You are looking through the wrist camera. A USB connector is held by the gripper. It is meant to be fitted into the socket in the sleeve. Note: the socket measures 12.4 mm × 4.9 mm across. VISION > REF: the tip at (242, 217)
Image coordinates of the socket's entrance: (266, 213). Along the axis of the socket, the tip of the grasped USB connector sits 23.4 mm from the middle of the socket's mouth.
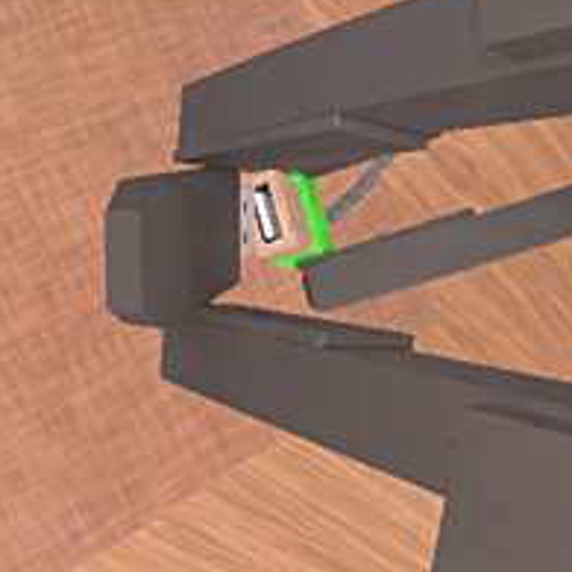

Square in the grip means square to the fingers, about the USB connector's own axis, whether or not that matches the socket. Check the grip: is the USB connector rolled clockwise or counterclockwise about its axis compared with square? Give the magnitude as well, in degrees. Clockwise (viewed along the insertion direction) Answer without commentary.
Counterclockwise, 1°

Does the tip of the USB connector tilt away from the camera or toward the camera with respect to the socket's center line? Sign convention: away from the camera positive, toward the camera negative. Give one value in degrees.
8

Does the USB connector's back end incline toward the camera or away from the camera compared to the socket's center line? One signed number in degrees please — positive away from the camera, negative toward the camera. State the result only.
-8

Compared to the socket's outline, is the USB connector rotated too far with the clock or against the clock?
with

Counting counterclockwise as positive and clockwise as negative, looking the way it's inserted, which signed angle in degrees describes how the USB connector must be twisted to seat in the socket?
22°

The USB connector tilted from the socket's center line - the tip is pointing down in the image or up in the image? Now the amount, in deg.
Up, 10°

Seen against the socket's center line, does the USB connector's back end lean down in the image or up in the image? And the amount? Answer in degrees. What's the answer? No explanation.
Down, 10°

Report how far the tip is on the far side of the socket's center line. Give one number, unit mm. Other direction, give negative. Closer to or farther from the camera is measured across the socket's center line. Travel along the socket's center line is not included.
-5.4

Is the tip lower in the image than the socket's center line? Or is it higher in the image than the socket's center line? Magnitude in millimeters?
Lower, 1.9 mm

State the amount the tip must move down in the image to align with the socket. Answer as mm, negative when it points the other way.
-1.9

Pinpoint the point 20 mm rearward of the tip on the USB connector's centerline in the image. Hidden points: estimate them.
(202, 232)

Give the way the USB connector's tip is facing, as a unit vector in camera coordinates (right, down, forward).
[0.46, -0.20, 0.86]

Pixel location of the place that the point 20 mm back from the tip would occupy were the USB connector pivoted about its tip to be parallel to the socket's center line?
(190, 205)

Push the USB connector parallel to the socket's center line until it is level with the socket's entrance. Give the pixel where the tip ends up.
(287, 228)
